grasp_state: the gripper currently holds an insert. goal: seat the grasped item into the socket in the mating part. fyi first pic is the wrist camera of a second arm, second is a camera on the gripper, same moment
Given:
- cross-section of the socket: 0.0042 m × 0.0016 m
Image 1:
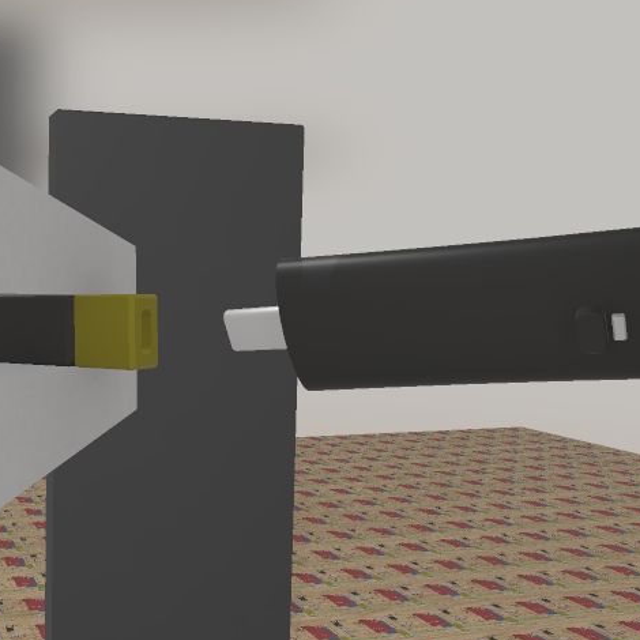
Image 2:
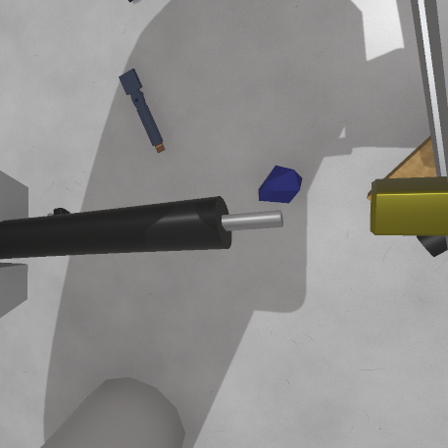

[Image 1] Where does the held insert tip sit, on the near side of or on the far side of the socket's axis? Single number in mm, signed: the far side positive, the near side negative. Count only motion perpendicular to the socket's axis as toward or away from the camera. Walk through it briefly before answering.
Image 1: tip at (230, 330), socket at (146, 331)
Image 2: tip at (282, 218), socket at (370, 206)
Let g be the gap along the axis, d the offset away from image 1's camera, and s the offset downward in image 1
s ≈ -0.2 mm
In image 1 it looks 7.4 mm out along the axis: 0.81 g + 0.58 d = 7.4
In image 2 it looks 1.3 mm across the axis (down is positive): 0.96 d - 0.27 s = 1.3
Solving: g = 8.2 mm, d = 1.3 mm
Answer: 1.3

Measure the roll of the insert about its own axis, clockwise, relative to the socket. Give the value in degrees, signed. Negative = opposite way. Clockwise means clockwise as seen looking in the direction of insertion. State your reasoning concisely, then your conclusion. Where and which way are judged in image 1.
Across its tip, its midline runs from (224, 311) to (236, 349)
Matched to the socket, that would run from (229, 308) to (232, 352)
So it's rolled about 27° counterclockwise
Answer: -27

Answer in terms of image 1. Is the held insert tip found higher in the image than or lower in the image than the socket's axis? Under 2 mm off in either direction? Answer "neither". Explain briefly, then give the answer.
Tip at (230, 330), socket at (146, 331)
Gap along the axis ≈ 8.1 mm
Pushed straight in, it lands at (154, 329)
Its miss has a component of 2.2 px toward the top of the picture
Scale that way ≈ 10.63 px/mm
Offset = 2.2 / 10.63 = 0.2 mm
Answer: neither

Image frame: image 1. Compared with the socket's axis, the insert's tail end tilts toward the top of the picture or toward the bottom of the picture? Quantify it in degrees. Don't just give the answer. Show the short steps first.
Tip at (230, 330)
20 mm back along its center line: (483, 315)
If it were straight, that would be at (480, 334)
The difference has a component of 19.8 px toward the top of the picture
At about 13.93 px/mm, that's 19.8 / 13.93 = 1.4 mm
Its tail end leans asin(1.4 / 20) = 4° that way, so its tip points toward the bottom of the picture
Answer: 4 deg up

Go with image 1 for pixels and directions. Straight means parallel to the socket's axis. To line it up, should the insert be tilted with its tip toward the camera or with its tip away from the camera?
Tilt it 4° with its tip away from the camera.

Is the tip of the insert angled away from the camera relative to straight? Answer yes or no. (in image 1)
no
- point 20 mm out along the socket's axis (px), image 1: (359, 335)
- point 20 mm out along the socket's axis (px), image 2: (173, 208)
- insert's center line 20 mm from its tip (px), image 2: (108, 232)
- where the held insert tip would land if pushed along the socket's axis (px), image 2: (370, 218)

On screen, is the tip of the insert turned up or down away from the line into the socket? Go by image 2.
up

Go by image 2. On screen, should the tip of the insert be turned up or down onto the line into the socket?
down
